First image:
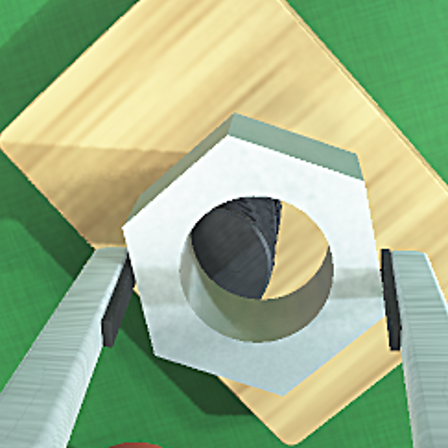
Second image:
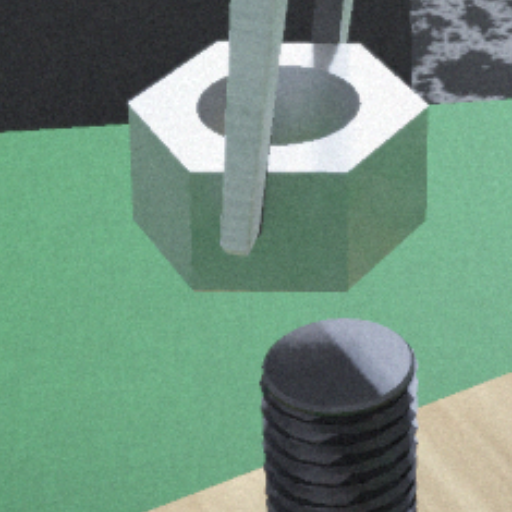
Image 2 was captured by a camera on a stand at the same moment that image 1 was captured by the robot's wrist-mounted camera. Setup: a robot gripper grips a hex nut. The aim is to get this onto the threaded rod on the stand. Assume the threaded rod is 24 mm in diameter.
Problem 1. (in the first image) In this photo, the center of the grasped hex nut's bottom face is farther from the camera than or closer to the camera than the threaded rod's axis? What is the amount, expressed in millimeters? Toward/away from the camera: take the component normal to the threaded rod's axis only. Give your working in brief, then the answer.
The first image: leading end at [260, 234], threaded rod at [212, 266]
The second image: leading end at [280, 221], threaded rod at [338, 361]
Let g be the gap along the axis, d the offset away from the first image's camera, and s the offset to the right in the first image
s ≈ 7.0 mm
In the first image it looks -7.8 mm out along the axis: 0.32 g + 0.95 d - 0.05 s = -7.8
In the second image it looks 21.3 mm out along the axis: 0.8 g - 0.29 d + 0.52 s = 21.3
Solving: g = 17.1 mm, d = -13.6 mm
Final answer: 13.6 mm closer
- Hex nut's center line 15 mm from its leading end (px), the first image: [257, 260]
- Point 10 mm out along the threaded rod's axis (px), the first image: [207, 282]
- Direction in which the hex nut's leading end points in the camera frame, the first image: [-0.01, -0.31, 0.95]
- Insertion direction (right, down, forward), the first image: [0.01, -0.30, 0.95]
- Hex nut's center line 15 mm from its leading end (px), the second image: [279, 135]
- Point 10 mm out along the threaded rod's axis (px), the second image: [337, 306]
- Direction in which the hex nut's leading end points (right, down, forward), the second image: [-0.05, 0.93, 0.38]
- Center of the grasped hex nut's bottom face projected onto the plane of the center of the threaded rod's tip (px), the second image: [283, 314]
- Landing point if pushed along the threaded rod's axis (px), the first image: [264, 210]
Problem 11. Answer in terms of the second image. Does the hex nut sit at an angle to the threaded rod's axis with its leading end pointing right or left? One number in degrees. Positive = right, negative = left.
-1
